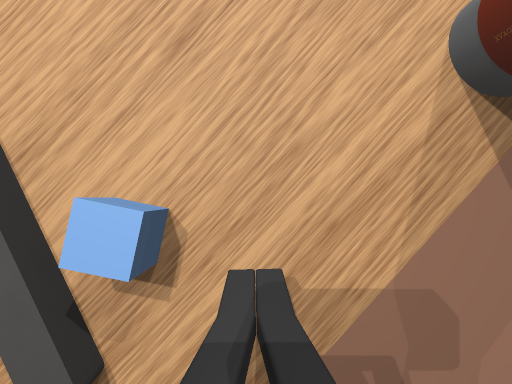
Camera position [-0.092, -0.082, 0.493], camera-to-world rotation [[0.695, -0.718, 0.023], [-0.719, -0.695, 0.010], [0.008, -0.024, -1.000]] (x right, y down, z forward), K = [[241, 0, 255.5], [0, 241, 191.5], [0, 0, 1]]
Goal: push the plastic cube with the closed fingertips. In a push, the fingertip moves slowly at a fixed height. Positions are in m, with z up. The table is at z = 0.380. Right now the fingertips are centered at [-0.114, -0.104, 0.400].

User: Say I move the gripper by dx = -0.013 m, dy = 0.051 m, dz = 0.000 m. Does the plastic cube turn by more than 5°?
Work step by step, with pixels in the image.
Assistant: The push goes from [255, 280] to [135, 210].
In the image, it goes mostly left.
The center of mass is at [120, 234]. Projected to the push's height, it's at [110, 237].
The push's line passes above the center of mass.
Pushing left, above the center of mass, turns it counterclockwise.
Answer: Yes
